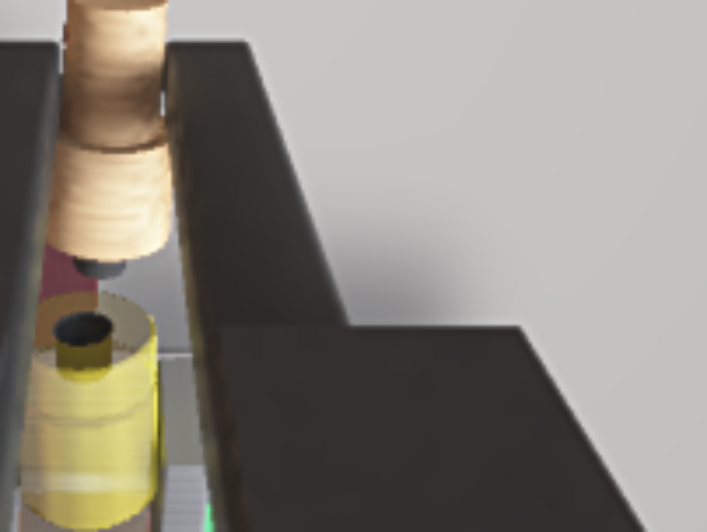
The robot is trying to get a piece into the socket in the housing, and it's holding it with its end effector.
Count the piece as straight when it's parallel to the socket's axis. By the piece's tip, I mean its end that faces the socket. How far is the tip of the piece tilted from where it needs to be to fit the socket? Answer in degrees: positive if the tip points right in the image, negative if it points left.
-5°
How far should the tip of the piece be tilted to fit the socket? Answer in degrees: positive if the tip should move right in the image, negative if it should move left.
+5°
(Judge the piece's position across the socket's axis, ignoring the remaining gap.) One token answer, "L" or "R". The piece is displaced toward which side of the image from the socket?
R
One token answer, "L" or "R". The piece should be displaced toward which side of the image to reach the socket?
L
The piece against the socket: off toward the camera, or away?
toward the camera
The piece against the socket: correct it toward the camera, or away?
away
